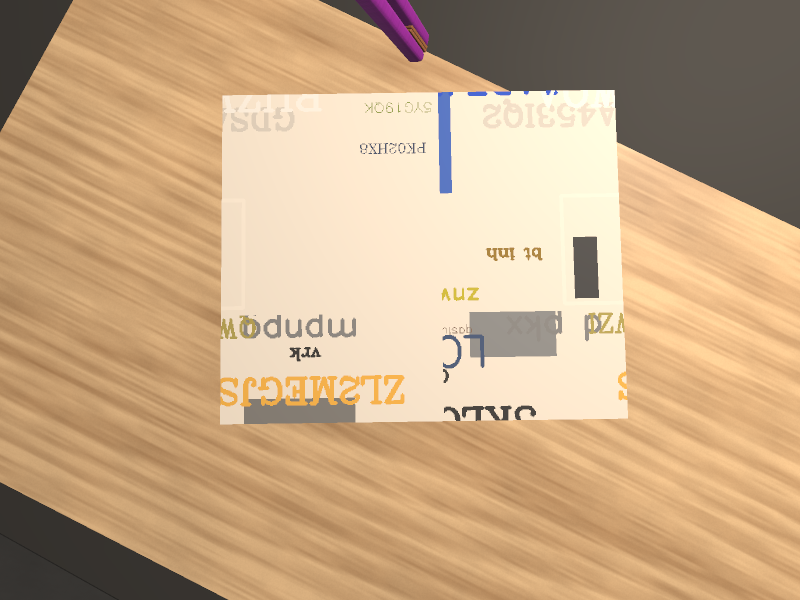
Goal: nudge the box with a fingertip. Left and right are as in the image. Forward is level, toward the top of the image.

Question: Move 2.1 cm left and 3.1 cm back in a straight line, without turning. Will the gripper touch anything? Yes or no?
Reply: Yes
